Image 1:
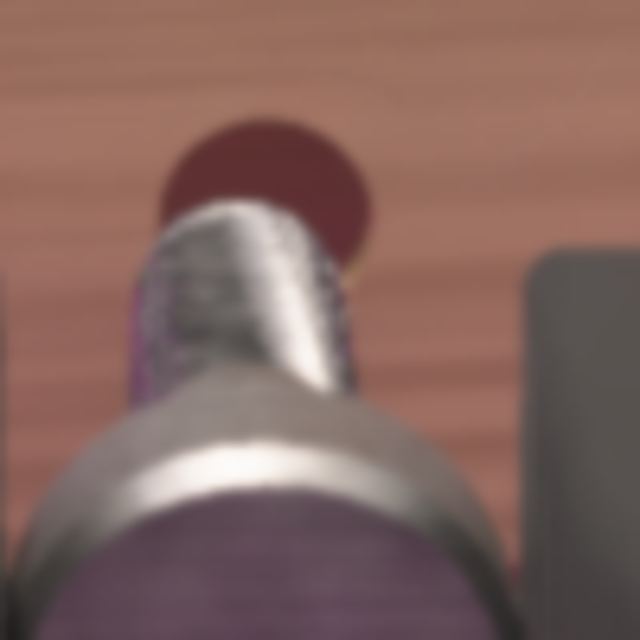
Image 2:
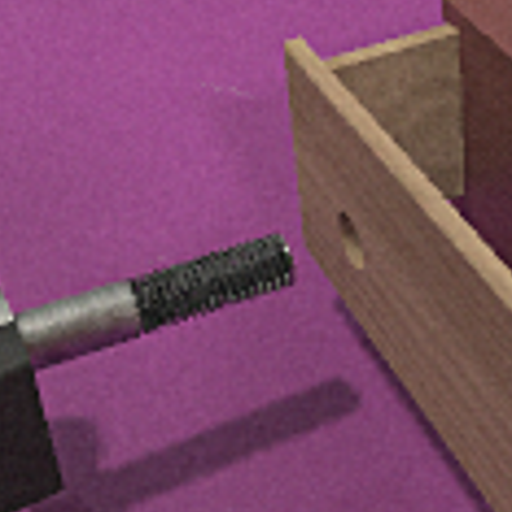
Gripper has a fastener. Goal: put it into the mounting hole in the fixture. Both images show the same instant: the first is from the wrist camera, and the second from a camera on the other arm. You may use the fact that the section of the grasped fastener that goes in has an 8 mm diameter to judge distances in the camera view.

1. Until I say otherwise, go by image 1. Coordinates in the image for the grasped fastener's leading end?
(238, 303)

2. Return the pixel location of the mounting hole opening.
(265, 223)

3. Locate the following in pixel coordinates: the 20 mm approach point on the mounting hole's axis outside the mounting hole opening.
(270, 390)

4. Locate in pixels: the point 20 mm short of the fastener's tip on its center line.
(248, 464)

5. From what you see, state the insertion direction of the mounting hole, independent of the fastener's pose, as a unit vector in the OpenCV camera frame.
[-0.01, -0.25, 0.97]

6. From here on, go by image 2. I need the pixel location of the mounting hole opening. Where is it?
(350, 240)

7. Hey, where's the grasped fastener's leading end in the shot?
(284, 259)

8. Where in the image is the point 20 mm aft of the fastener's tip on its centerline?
(142, 305)

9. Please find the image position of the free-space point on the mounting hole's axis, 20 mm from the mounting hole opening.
(213, 288)

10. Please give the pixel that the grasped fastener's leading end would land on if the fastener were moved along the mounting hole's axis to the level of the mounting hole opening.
(347, 237)

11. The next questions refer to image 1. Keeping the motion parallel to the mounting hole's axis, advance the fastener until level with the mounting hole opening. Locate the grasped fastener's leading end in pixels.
(237, 229)

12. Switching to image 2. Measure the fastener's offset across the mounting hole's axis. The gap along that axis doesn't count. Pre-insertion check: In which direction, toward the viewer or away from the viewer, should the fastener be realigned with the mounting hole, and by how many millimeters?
Toward the viewer, 1.0 mm

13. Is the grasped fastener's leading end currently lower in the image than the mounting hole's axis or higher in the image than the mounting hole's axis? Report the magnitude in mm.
0.6 mm higher

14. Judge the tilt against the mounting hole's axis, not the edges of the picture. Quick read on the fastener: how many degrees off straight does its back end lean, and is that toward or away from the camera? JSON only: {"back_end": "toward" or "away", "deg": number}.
{"back_end": "toward", "deg": 2}

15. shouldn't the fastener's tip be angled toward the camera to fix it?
yes

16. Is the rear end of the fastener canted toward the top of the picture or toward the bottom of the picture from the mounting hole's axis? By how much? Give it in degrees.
1° up

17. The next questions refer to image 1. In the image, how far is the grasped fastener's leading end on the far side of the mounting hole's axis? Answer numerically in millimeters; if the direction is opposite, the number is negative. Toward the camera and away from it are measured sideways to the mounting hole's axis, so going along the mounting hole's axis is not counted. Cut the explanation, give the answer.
0.3

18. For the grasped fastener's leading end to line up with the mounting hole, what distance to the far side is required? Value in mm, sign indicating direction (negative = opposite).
-0.3
